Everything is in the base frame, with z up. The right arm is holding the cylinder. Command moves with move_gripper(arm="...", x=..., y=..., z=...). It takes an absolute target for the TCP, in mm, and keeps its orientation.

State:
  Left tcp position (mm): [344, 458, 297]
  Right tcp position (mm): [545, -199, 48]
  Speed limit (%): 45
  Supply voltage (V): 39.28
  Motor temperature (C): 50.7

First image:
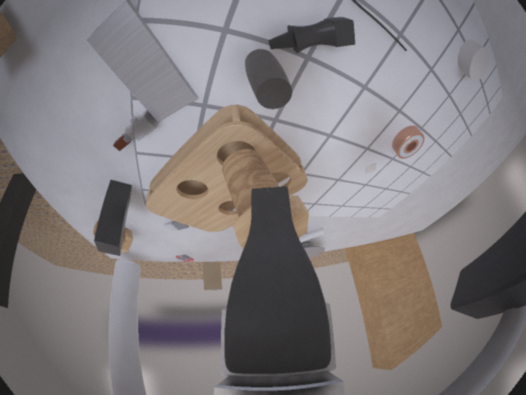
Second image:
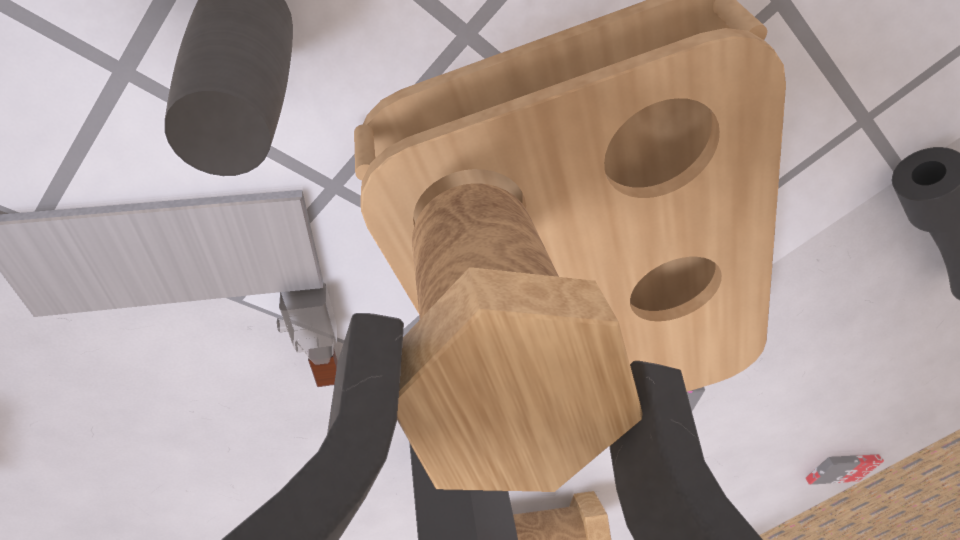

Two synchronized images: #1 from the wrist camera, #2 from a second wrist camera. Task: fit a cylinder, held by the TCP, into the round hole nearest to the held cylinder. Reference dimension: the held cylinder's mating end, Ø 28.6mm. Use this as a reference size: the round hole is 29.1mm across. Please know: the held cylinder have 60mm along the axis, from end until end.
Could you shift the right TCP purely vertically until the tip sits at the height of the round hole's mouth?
move_gripper(arm="right", x=545, y=-199, z=36)
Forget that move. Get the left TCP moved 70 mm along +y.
move_gripper(arm="left", x=344, y=528, z=297)
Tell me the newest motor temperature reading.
50.7 C
